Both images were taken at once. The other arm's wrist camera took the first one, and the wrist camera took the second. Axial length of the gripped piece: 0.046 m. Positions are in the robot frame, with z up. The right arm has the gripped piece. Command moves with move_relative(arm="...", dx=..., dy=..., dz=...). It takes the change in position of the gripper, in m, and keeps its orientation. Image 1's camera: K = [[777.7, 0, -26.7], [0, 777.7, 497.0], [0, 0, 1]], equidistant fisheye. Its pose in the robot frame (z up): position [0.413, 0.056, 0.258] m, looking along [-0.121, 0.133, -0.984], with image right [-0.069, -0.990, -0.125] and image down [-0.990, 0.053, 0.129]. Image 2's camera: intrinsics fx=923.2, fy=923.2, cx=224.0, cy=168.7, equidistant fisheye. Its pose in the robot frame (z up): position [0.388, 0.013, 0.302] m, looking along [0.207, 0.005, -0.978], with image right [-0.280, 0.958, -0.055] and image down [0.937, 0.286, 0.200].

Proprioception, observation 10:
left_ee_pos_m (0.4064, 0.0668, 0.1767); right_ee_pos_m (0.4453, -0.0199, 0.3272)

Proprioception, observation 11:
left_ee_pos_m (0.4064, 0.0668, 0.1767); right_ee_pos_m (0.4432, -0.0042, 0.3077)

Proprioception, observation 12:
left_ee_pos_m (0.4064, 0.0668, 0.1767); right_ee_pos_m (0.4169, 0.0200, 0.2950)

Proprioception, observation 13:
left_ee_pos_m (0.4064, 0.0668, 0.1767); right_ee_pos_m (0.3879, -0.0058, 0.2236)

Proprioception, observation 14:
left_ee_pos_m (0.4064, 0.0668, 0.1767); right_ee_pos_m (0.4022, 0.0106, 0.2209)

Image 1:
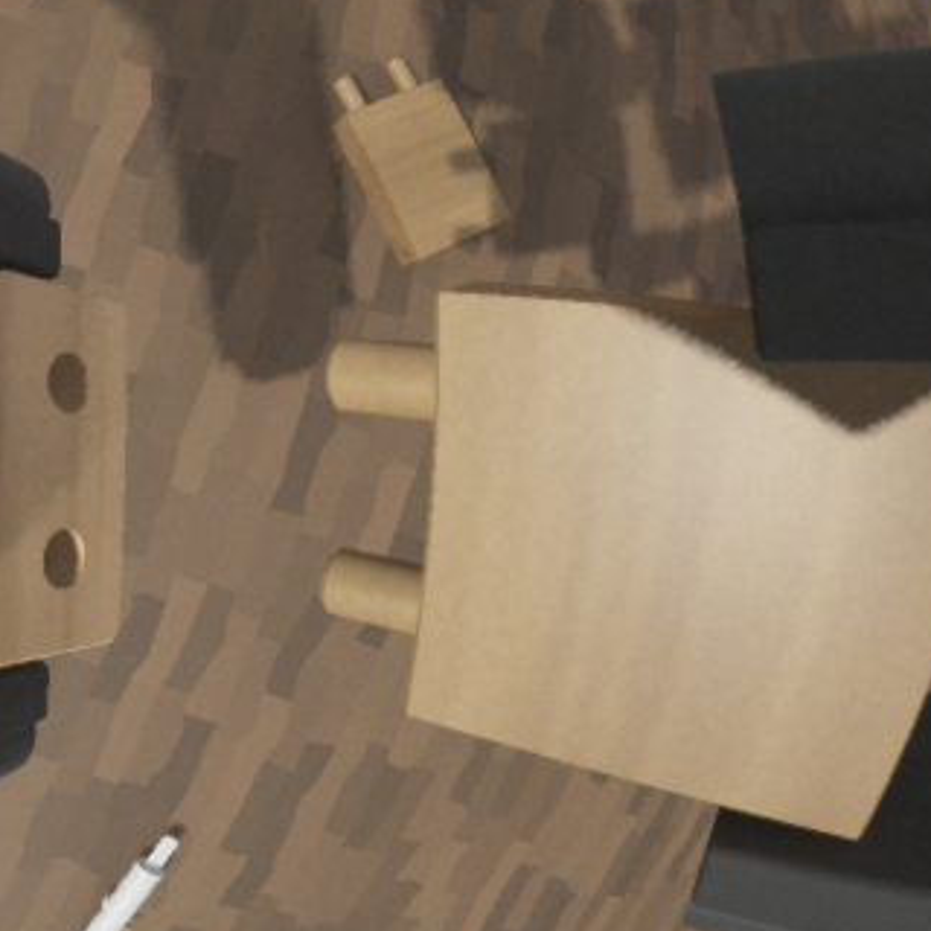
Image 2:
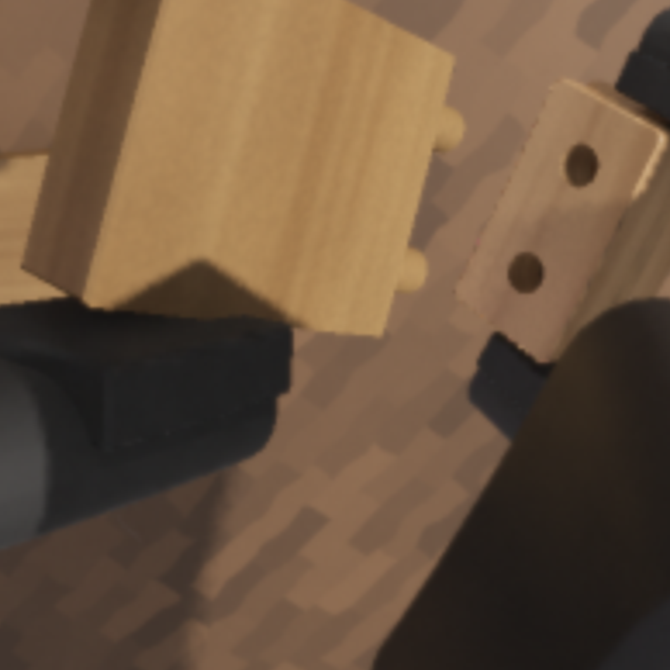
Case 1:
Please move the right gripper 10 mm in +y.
move_relative(arm="right", dx=0.0000, dy=0.0100, dz=0.0000)
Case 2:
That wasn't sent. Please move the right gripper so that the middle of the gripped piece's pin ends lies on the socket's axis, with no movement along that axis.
move_relative(arm="right", dx=0.0003, dy=0.0015, dz=0.0017)
